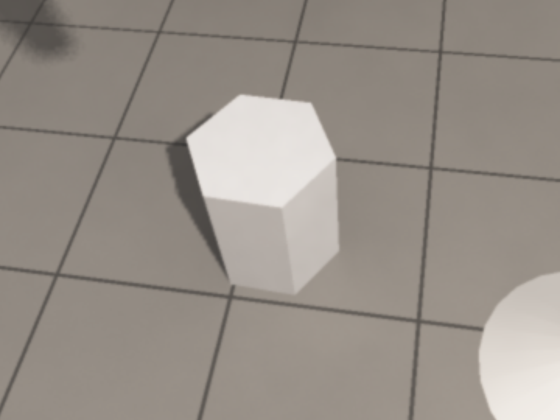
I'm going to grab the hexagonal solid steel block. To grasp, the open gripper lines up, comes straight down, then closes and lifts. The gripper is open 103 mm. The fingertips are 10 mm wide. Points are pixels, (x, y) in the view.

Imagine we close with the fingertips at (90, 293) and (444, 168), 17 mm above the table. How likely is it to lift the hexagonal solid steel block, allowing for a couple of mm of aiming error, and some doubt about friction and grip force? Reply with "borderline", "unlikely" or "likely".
likely
